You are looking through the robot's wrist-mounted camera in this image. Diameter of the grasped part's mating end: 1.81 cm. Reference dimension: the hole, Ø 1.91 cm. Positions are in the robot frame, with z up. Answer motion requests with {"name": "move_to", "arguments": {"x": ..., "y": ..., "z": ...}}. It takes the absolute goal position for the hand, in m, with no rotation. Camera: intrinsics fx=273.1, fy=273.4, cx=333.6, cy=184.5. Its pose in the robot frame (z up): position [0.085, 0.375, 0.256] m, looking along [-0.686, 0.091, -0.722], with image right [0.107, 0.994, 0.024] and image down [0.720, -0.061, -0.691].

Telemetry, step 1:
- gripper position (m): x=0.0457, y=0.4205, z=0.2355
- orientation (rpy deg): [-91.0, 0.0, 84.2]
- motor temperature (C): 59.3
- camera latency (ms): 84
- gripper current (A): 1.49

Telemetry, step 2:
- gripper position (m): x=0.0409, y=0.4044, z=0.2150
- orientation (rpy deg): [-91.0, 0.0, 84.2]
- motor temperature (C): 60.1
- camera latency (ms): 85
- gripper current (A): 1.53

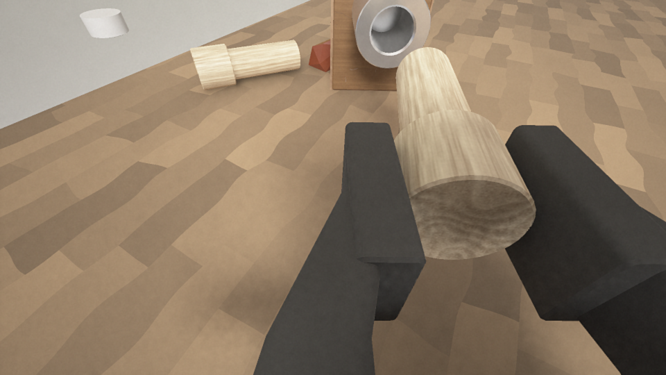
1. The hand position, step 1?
x=0.0457, y=0.4205, z=0.2355
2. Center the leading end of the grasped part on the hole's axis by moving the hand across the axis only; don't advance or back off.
{"name": "move_to", "arguments": {"x": 0.0405, "y": 0.4004, "z": 0.2157}}
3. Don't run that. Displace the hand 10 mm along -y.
{"name": "move_to", "arguments": {"x": 0.0409, "y": 0.3944, "z": 0.2150}}
